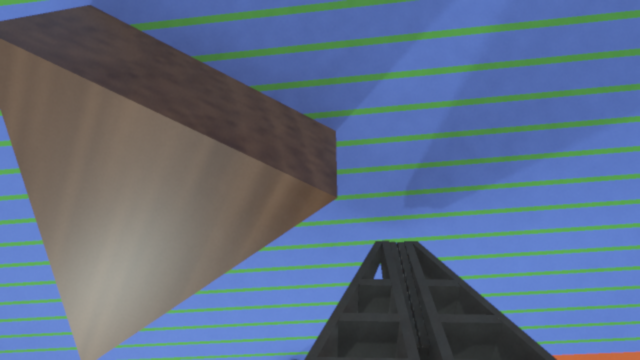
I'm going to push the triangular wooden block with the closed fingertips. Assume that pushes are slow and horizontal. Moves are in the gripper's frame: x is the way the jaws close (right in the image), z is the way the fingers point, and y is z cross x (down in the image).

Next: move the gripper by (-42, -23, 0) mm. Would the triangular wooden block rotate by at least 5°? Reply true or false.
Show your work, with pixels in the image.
The push goes from (395, 251) to (233, 176).
In the image, it goes mostly left.
The center of mass is at (165, 186). Projected to the push's height, it's at (173, 175).
The push's line passes above the center of mass.
Pushing left, above the center of mass, turns it counterclockwise.
Answer: true

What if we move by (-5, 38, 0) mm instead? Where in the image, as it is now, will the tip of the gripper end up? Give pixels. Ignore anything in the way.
(369, 342)
